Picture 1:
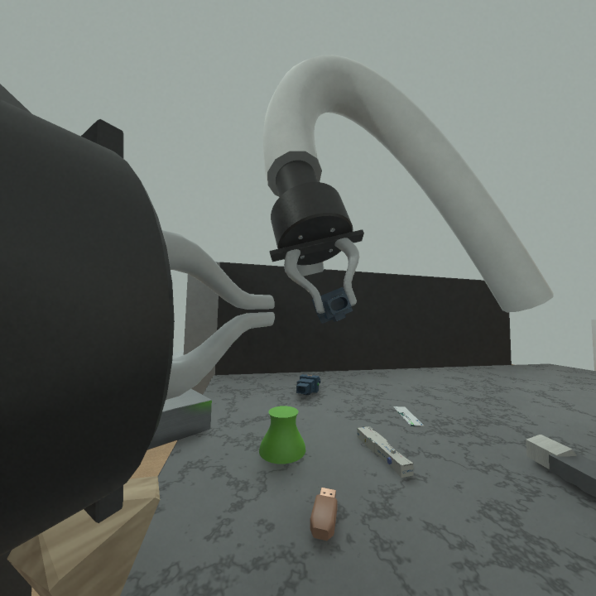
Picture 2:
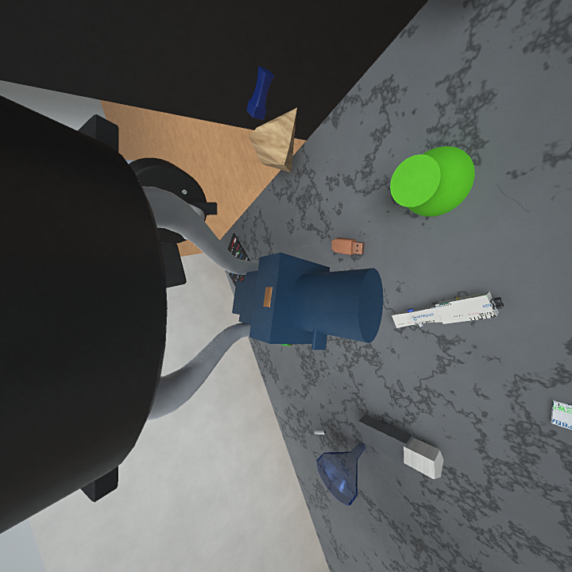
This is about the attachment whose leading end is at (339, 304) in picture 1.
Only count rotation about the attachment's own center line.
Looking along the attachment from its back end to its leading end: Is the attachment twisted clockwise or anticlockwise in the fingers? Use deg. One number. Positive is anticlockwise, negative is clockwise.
-9
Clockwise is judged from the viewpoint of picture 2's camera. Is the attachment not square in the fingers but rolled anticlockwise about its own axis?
no
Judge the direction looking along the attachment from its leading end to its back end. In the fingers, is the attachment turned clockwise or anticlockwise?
anticlockwise
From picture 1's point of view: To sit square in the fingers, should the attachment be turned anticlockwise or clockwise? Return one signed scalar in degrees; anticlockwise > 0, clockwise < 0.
-9
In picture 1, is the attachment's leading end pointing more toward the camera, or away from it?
toward
